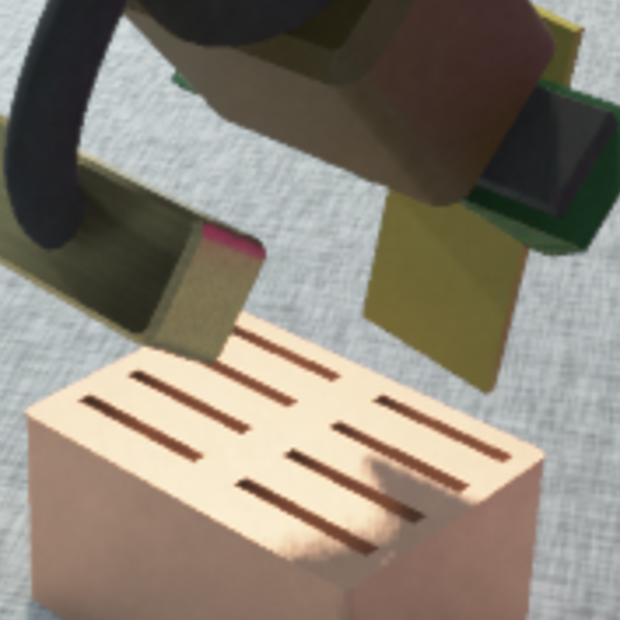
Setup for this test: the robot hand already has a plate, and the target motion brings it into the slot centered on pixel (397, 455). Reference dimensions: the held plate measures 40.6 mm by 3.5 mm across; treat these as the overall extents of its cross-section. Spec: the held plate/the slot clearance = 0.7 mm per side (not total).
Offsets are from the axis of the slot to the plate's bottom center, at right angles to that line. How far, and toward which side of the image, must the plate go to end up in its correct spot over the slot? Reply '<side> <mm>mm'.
left 5mm

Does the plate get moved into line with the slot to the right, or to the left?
left

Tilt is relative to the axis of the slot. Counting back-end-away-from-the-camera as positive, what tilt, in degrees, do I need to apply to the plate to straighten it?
3 degrees

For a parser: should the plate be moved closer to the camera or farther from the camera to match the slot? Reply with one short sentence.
It should be moved closer to the camera.

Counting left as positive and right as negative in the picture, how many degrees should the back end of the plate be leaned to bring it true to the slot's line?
7°
